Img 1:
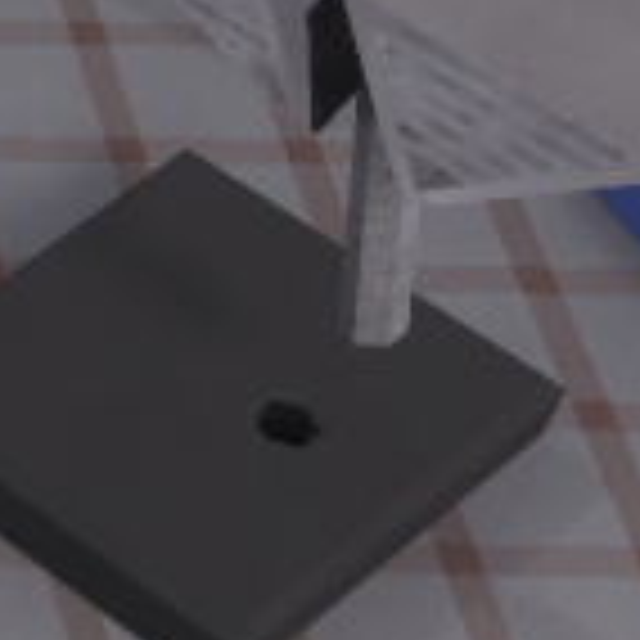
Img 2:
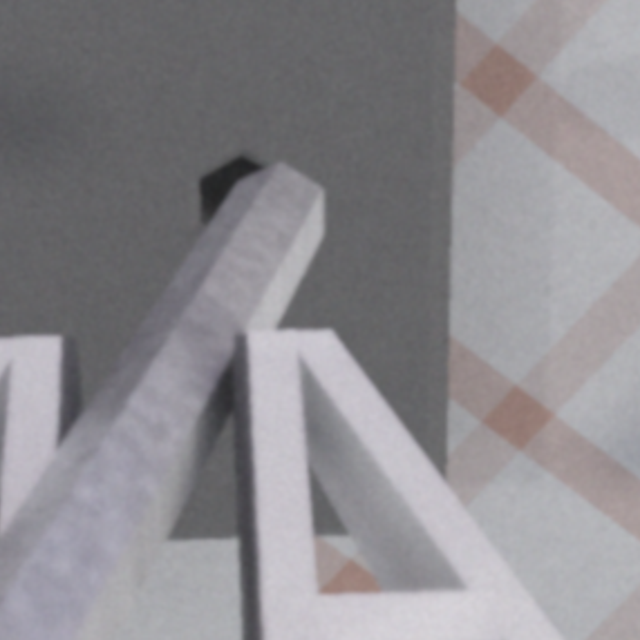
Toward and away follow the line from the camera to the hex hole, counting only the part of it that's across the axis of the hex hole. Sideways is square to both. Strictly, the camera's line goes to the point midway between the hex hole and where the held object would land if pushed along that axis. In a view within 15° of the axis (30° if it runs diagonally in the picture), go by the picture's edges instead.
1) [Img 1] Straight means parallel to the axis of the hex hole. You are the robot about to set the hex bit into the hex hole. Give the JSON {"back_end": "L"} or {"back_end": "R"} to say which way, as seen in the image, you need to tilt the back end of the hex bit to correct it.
{"back_end": "R"}
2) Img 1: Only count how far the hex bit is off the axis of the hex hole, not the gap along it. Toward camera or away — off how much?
3.3 mm away from the camera.
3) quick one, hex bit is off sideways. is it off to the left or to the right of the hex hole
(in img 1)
to the right
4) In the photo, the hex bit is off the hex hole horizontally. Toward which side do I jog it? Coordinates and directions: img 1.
The left side
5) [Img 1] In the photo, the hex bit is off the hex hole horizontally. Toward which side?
The right side
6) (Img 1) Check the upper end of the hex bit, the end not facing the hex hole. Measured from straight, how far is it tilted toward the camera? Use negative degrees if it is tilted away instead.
-5°
